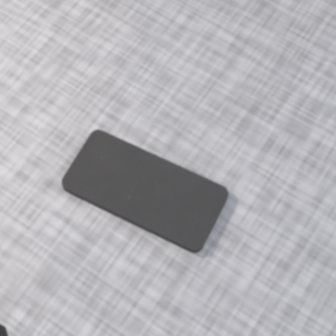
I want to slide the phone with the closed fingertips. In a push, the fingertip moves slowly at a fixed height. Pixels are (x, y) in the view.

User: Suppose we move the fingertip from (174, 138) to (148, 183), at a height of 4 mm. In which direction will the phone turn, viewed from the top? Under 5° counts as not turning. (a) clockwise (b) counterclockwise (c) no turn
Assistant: c
